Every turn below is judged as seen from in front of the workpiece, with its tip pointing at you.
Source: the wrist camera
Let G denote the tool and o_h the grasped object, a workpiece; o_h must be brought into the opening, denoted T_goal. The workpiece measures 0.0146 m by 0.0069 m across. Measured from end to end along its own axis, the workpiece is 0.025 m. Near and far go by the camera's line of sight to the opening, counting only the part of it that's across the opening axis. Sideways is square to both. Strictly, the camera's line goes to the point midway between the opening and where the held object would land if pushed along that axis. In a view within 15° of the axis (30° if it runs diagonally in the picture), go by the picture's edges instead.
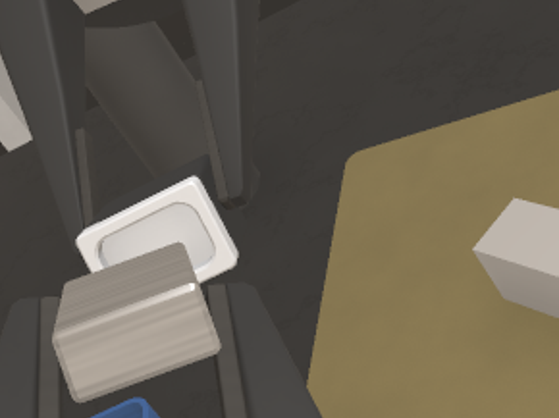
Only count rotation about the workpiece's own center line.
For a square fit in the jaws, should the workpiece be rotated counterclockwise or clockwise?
counterclockwise
